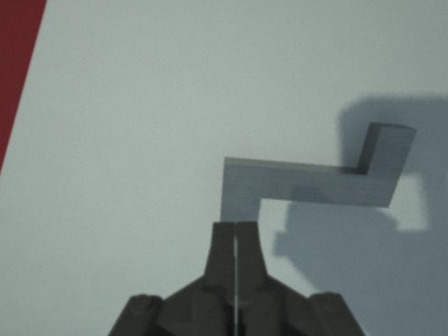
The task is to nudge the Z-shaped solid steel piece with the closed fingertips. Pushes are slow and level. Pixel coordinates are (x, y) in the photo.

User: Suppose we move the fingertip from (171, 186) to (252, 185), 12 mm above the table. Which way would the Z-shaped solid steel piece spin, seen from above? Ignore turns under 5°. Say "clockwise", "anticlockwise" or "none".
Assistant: none
